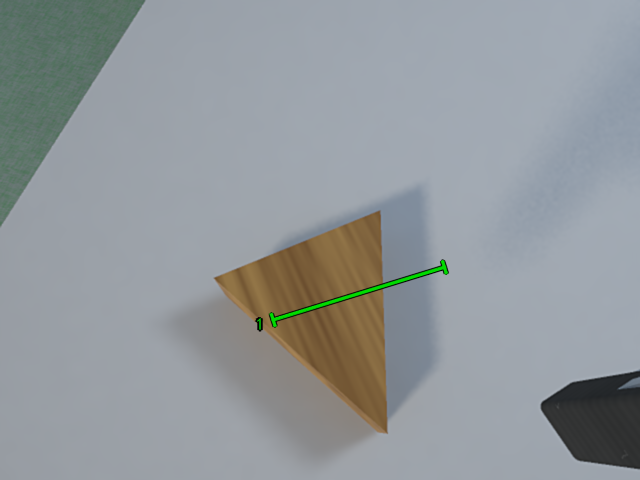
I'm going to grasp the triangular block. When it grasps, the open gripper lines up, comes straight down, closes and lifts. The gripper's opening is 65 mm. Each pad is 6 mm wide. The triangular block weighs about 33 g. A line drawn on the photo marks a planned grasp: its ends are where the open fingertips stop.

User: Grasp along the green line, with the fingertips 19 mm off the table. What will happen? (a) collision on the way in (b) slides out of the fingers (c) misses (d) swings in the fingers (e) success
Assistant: a
